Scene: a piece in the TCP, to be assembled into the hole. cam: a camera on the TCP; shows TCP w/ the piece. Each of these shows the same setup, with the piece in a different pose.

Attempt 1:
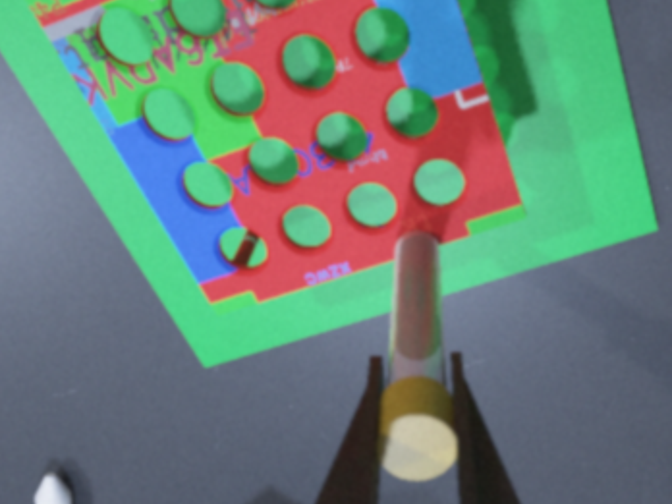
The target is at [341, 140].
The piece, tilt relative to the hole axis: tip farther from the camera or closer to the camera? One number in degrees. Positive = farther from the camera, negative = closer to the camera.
4
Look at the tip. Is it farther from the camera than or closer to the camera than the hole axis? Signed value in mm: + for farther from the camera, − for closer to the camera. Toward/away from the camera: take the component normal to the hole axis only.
23.6

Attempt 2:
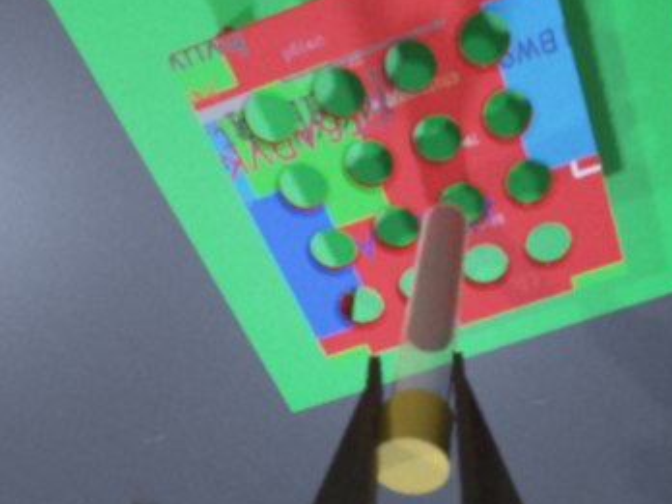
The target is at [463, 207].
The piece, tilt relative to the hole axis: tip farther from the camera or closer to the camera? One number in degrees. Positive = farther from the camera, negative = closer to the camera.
-5
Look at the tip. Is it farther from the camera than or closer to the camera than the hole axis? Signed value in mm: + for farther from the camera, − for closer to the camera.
-0.5

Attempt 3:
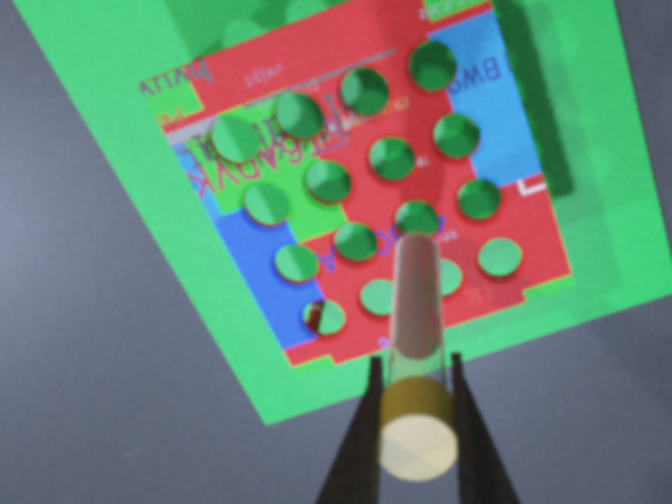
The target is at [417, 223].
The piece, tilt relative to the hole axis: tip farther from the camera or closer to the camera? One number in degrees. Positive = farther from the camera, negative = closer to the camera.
0
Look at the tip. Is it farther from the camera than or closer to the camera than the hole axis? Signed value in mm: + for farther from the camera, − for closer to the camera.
0.0

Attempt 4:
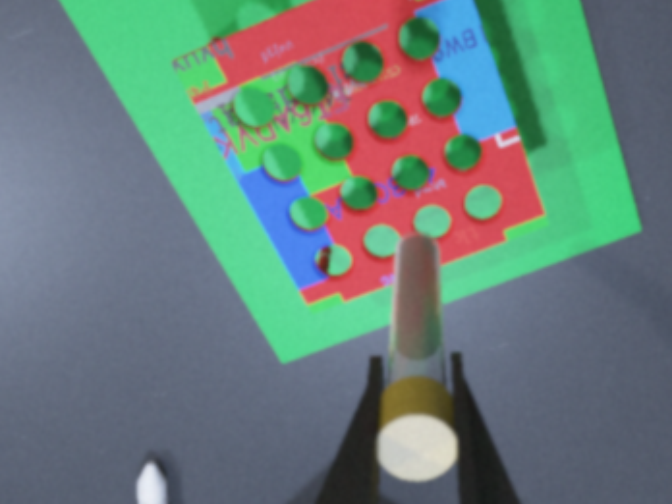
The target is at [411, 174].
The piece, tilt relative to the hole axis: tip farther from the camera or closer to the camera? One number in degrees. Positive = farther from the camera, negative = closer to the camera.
2
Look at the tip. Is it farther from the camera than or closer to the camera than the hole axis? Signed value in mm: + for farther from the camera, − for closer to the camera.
-3.9

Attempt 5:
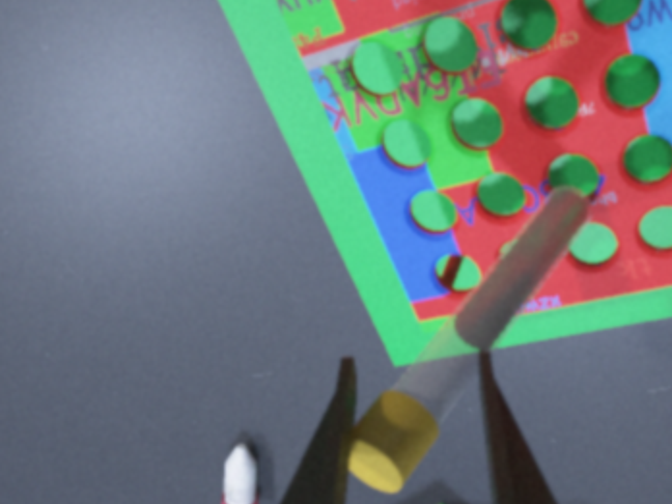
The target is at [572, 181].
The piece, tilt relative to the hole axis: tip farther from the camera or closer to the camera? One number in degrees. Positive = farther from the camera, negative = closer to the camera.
-12
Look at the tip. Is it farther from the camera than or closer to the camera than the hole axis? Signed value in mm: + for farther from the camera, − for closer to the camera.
4.7

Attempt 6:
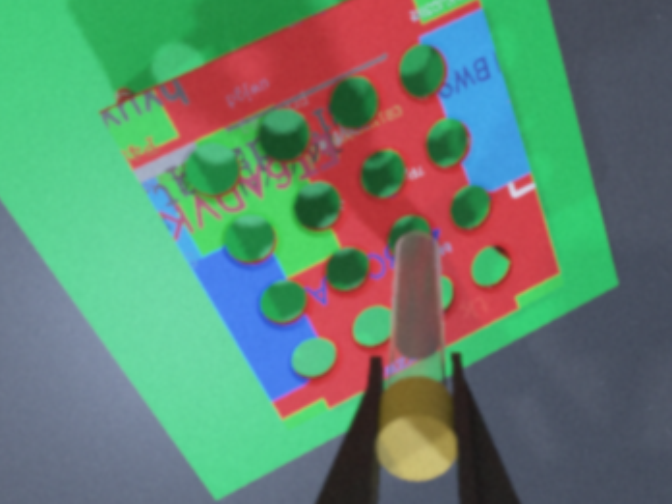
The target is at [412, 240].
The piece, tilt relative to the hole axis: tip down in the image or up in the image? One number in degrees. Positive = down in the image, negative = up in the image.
-4
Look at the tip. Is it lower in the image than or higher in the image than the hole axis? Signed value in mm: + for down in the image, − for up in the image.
1.7

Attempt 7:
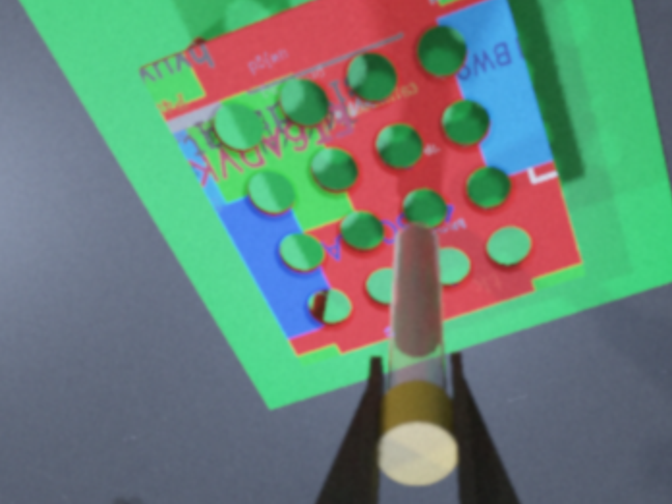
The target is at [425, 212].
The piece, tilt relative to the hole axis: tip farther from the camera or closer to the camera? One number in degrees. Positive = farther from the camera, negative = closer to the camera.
0
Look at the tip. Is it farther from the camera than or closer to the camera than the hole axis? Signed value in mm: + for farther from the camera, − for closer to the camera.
1.2

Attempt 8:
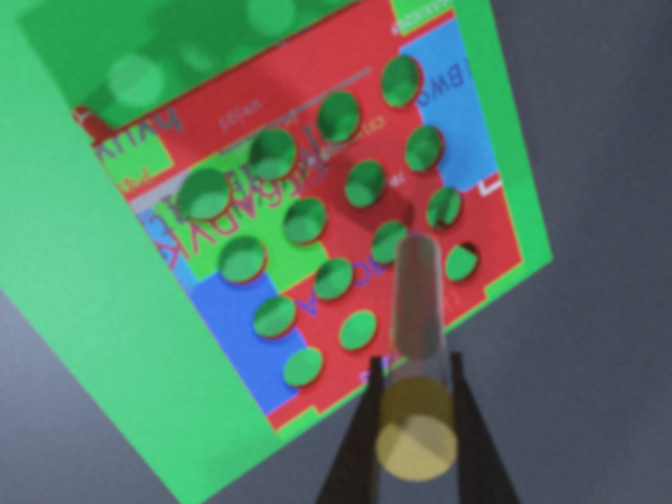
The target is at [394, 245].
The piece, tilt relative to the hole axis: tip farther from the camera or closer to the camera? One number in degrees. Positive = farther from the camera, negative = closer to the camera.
26
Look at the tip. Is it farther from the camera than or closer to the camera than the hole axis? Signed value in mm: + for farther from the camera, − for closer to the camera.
0.1
